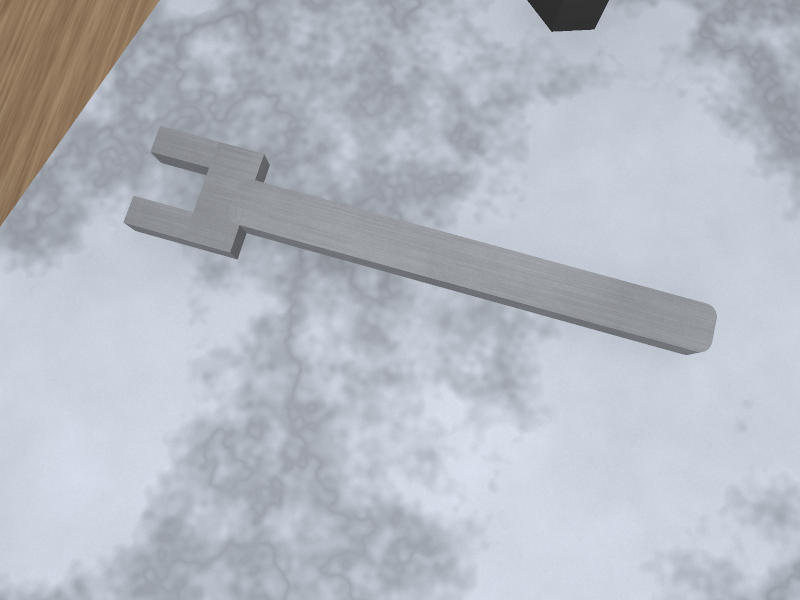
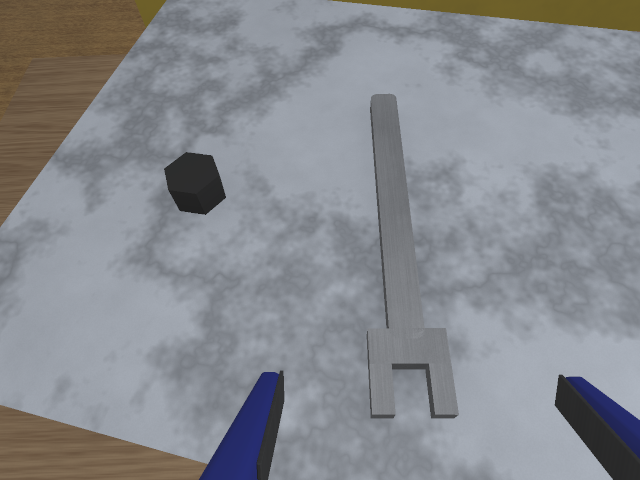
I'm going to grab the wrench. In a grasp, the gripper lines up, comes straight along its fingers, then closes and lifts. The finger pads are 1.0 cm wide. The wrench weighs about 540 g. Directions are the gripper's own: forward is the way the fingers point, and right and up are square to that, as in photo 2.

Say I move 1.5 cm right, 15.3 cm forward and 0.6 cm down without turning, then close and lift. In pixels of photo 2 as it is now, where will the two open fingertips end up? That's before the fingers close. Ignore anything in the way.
(336, 259) and (462, 259)

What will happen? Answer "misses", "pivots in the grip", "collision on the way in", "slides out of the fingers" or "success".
success

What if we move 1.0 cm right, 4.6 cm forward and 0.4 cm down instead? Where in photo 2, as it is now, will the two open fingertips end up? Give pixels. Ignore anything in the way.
(324, 329) and (525, 331)

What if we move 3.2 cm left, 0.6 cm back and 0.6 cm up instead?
(169, 378) and (451, 382)
